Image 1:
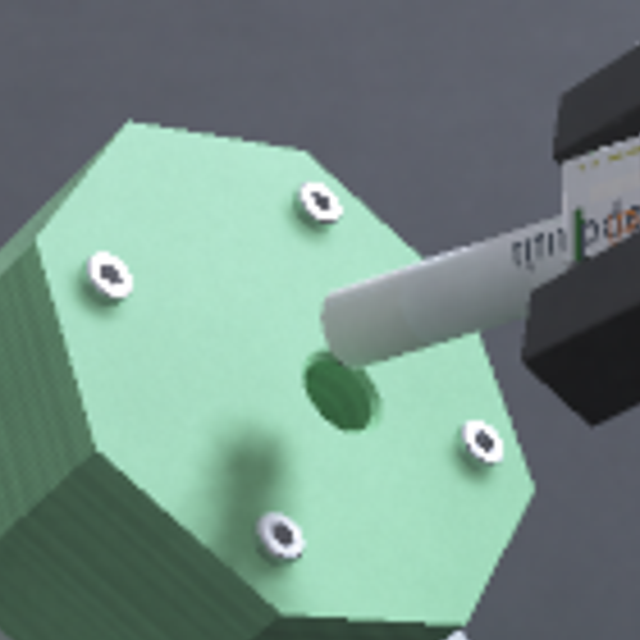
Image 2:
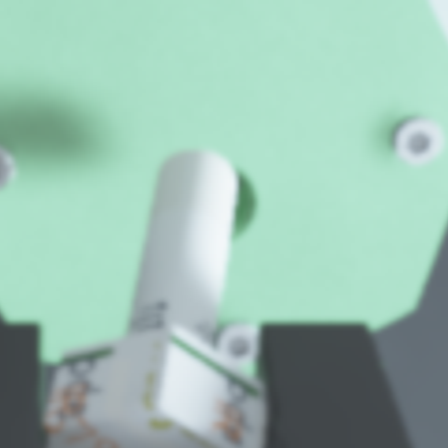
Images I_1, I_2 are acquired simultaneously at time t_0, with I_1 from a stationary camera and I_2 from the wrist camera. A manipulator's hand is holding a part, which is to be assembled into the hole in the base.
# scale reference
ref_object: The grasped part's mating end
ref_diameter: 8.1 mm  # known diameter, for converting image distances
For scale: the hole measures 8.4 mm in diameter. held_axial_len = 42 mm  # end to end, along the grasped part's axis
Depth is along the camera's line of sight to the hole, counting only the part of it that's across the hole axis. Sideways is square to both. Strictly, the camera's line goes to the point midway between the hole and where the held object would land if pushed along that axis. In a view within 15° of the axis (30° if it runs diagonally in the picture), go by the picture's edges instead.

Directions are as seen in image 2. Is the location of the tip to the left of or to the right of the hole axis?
left
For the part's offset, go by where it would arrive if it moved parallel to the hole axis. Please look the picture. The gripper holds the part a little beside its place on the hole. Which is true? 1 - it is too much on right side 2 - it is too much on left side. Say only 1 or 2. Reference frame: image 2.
2
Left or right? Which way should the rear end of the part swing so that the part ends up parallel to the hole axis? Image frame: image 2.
right
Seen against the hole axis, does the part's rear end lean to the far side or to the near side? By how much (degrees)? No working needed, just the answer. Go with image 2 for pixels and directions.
14° to the far side
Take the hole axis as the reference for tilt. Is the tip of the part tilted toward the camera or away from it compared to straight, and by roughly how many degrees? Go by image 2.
Toward the camera, 14°
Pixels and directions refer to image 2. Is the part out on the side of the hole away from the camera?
No
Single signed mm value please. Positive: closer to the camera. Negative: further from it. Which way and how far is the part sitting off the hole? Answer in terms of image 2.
6.4
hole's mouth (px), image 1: (342, 392)
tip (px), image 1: (347, 329)
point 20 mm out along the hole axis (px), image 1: (464, 285)
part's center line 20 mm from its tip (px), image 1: (509, 277)
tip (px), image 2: (195, 181)
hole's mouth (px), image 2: (211, 204)
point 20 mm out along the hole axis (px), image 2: (227, 277)
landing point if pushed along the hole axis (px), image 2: (189, 151)
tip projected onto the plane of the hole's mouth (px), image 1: (291, 379)
